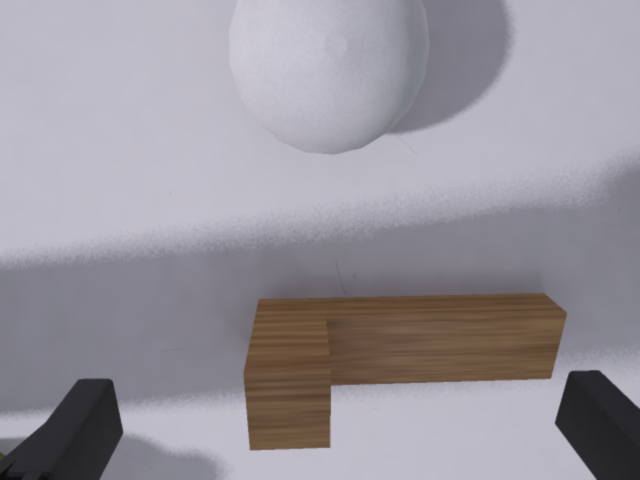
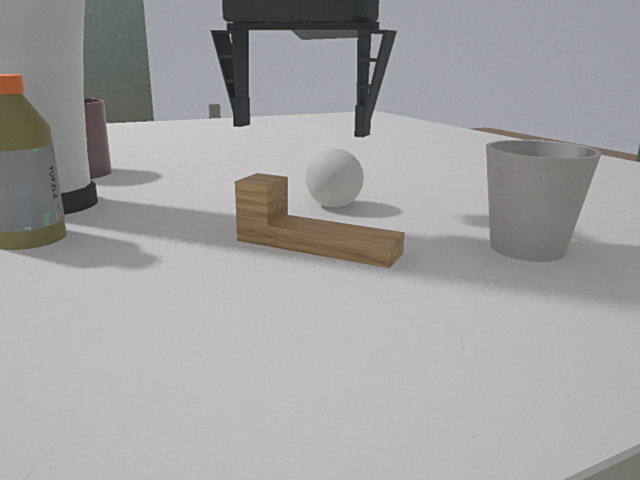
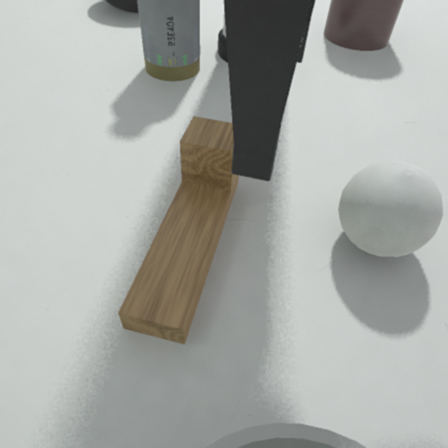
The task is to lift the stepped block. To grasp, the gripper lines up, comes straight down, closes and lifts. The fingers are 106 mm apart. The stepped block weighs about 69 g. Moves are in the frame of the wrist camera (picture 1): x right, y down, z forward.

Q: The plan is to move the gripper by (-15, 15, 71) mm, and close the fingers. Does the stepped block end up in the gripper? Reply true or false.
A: true
